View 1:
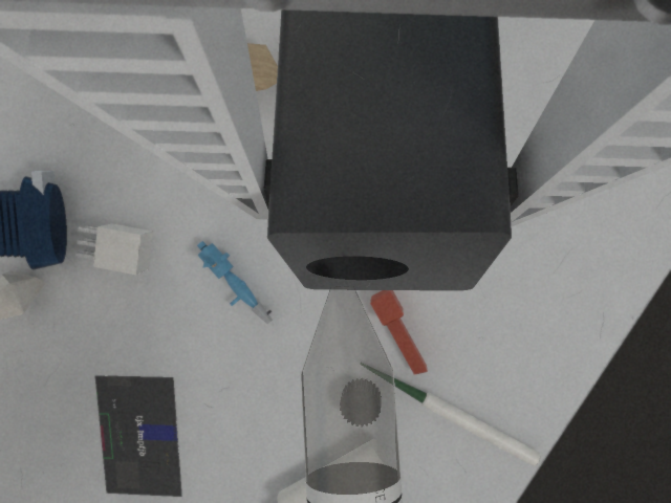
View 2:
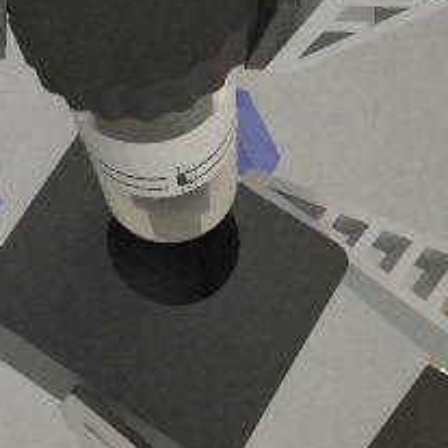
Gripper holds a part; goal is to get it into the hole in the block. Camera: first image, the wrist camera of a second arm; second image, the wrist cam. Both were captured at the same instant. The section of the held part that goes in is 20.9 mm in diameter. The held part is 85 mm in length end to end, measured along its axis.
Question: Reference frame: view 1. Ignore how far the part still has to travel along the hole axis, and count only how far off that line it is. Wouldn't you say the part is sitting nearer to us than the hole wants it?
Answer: No
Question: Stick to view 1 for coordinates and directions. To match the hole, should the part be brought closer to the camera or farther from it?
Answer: Closer
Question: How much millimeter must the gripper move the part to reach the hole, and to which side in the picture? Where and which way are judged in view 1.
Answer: 3 mm to the right
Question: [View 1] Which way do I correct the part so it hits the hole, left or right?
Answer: right
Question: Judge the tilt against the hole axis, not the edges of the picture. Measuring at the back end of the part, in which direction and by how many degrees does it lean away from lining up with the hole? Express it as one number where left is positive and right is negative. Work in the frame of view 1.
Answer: -5°
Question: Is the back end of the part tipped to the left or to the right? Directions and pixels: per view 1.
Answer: right
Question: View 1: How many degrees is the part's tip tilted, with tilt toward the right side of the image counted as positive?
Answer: -5°
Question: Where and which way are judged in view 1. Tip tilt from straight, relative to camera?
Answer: 11° toward the camera.
